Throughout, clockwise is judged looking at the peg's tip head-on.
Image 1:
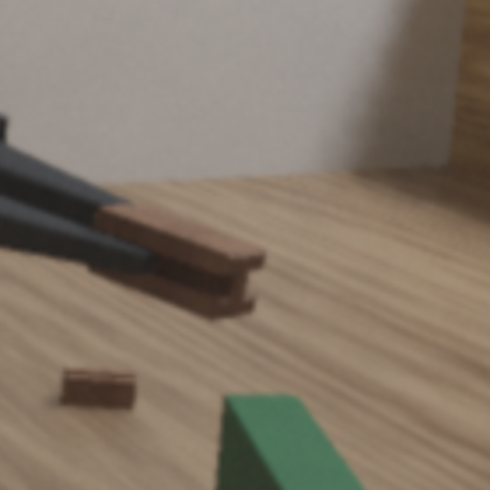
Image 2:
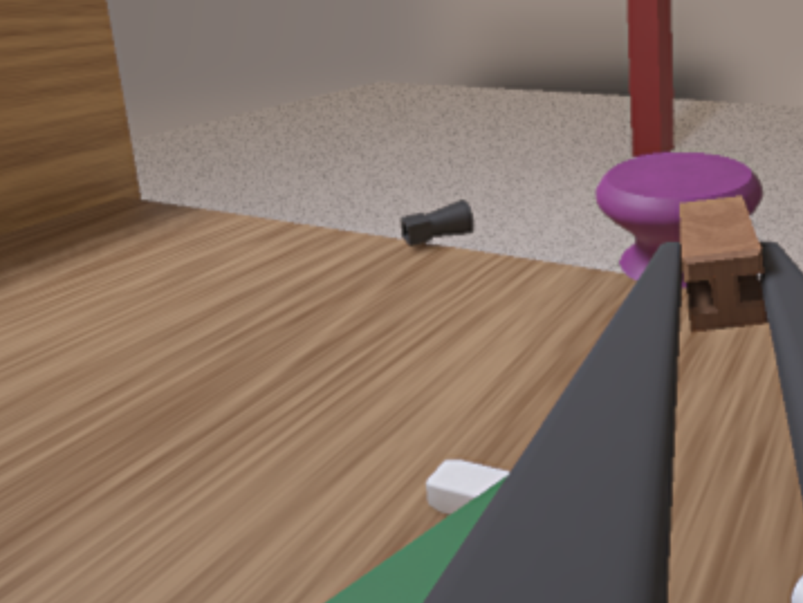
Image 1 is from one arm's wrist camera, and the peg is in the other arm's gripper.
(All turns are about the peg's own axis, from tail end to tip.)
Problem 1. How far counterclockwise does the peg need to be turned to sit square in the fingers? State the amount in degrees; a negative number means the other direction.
+5
